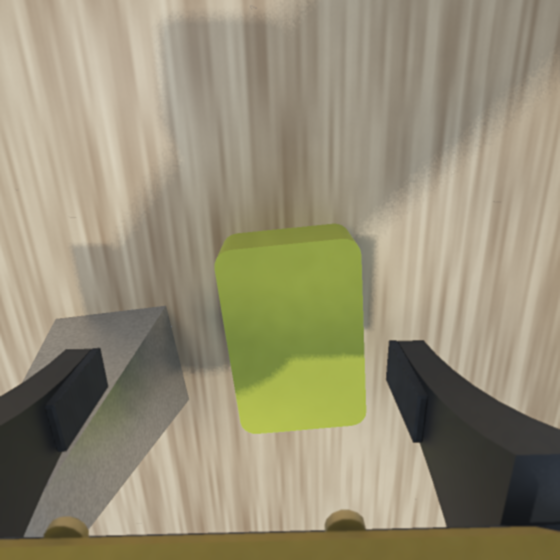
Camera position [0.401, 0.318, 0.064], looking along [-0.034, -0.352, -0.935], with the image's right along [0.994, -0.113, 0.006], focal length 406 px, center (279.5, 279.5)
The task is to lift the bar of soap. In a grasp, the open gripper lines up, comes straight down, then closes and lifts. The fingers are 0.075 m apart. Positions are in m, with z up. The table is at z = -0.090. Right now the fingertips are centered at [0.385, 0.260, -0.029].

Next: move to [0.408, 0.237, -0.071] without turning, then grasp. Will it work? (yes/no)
yes

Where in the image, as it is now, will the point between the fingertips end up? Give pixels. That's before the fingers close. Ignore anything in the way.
[320, 351]

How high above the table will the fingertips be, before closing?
0.019 m
